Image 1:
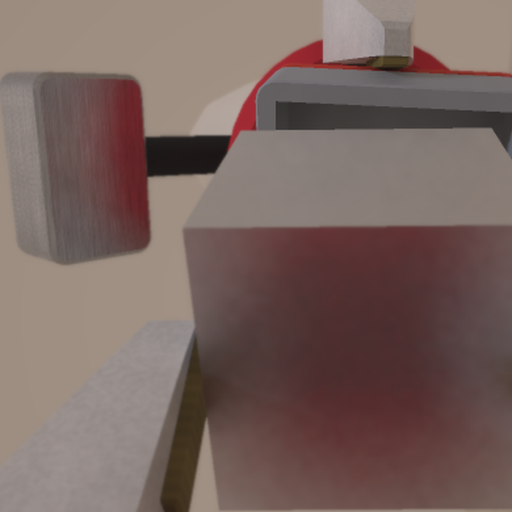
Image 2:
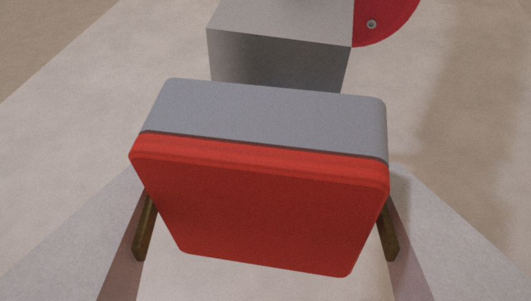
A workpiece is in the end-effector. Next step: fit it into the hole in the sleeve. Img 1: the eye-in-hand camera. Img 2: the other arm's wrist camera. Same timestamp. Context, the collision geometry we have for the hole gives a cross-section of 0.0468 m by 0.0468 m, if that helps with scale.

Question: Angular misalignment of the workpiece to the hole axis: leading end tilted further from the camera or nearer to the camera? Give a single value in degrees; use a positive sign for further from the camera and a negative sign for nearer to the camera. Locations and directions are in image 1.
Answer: -0.7

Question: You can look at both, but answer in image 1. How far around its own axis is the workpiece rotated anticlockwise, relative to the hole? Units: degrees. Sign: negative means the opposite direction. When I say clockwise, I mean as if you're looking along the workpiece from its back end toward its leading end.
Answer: 2.6

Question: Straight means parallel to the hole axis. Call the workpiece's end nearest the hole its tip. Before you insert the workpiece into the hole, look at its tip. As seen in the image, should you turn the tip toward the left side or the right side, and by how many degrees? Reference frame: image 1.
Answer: The right side, 3.3 degrees

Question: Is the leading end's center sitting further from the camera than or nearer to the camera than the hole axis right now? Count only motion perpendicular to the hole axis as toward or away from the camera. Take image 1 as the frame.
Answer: nearer

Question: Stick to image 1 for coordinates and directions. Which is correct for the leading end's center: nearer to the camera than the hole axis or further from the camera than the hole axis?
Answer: nearer

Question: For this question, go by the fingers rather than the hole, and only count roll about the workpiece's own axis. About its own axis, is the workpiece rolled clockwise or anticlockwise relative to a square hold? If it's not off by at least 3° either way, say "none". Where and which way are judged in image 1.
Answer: none
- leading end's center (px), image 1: [366, 245]
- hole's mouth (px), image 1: [389, 221]
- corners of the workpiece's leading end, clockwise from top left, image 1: [240, 130], [491, 127], [476, 345], [259, 347]
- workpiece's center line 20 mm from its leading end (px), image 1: [367, 294]
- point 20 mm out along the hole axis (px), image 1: [386, 257]
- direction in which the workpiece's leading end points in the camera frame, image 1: [0.00, -0.46, 0.89]
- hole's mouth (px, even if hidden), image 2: [272, 155]
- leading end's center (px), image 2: [273, 94]
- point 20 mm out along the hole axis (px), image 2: [281, 107]
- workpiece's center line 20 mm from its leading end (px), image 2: [283, 58]
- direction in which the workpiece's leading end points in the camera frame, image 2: [-0.19, 0.75, -0.64]
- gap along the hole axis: 22.0 mm
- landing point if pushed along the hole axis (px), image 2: [261, 146]
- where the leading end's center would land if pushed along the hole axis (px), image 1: [372, 206]

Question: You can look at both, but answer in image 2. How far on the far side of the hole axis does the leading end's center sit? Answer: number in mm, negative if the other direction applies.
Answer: -3.1

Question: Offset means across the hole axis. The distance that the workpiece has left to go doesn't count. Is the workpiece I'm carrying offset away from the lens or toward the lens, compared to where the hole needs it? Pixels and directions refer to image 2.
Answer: It's offset toward the lens.
